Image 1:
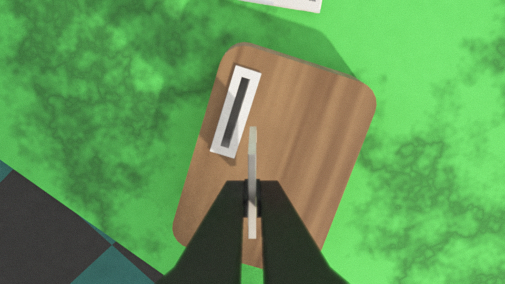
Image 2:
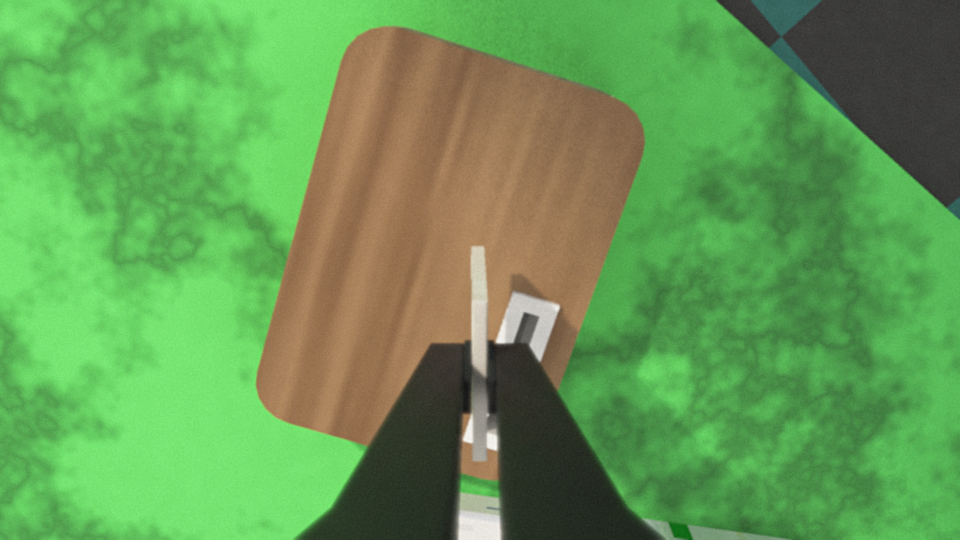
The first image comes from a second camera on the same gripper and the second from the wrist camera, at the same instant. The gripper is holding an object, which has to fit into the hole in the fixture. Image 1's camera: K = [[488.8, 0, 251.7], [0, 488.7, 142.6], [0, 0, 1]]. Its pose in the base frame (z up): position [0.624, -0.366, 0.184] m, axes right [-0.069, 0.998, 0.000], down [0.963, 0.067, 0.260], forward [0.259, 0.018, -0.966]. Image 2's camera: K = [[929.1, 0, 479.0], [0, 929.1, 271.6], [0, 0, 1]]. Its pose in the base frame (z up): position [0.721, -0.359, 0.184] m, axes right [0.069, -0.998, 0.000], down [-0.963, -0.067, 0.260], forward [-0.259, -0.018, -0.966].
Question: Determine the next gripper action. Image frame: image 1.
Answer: Turn the object 18 degrees clockwise, as seen from its tail end. Move the object 0.61 cm left and 1.46 cm toward the top of the picture. Then guide it straight in.
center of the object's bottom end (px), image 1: (253, 161)
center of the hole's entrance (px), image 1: (235, 113)
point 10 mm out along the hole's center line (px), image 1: (233, 119)
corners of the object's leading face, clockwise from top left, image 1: (249, 126), (256, 126), (256, 196), (249, 196)
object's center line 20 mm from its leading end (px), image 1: (252, 182)
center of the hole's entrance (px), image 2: (510, 375)
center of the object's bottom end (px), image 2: (477, 313)
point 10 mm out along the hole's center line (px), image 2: (512, 396)
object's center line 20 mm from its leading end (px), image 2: (479, 353)
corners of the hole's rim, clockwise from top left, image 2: (523, 311), (539, 316), (498, 436), (482, 431)
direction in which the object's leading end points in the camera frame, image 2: [-0.01, -0.26, 0.96]
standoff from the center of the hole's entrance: 0.83 cm
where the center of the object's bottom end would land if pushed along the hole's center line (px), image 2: (477, 299)
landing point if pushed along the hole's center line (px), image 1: (253, 154)
